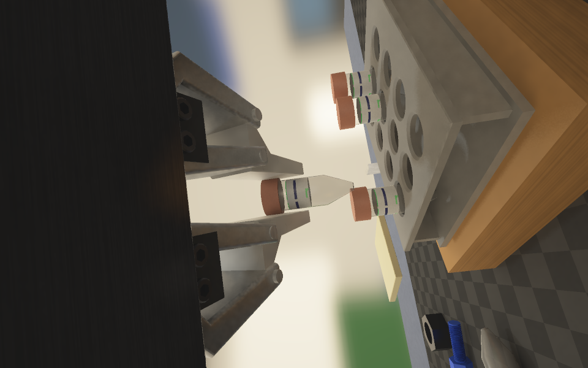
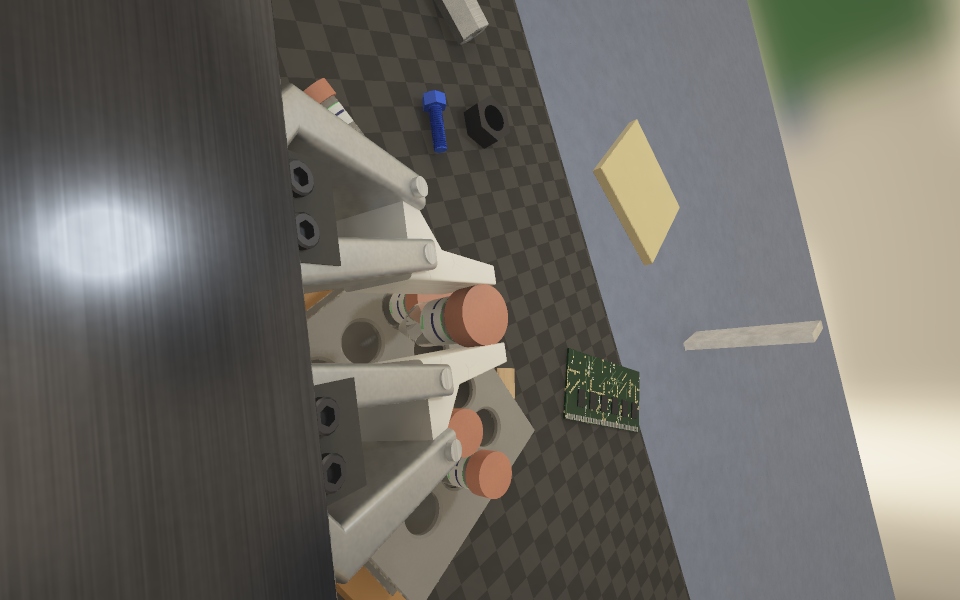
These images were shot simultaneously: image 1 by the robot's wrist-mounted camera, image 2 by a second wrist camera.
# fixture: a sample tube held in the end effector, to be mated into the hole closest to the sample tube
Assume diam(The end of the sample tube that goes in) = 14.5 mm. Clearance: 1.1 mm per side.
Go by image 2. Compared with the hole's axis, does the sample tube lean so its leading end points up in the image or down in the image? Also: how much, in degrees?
Up, 0.5 degrees
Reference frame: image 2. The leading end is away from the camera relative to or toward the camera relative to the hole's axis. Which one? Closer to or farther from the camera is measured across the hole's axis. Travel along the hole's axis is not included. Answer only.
Away
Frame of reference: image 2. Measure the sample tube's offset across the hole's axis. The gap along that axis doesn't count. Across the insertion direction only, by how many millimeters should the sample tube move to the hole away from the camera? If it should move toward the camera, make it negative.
-3.2 mm
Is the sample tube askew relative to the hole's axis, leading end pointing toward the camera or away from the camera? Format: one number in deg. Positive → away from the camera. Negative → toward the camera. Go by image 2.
-0.2
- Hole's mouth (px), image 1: (405, 171)
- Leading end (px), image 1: (353, 186)
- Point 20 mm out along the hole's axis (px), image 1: (360, 178)
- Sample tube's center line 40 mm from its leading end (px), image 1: (270, 197)
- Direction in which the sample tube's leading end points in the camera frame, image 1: [0.99, -0.13, -0.11]
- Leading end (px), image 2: (403, 328)
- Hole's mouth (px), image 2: (363, 342)
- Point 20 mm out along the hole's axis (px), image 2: (391, 338)
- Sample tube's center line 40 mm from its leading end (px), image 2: (480, 315)
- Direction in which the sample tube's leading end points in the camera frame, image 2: [-0.67, 0.13, 0.73]
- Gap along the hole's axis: 0.0235 m
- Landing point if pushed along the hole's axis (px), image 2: (369, 334)
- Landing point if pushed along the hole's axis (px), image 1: (404, 178)
